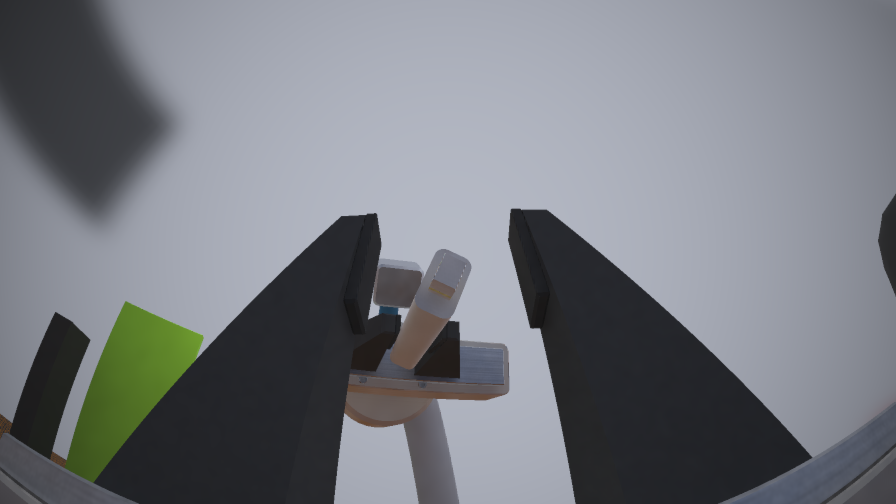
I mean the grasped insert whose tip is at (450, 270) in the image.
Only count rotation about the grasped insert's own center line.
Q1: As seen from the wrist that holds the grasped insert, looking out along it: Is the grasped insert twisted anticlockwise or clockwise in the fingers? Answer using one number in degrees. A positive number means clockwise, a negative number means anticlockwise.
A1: -21
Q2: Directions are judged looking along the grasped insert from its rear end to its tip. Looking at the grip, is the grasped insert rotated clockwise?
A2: No
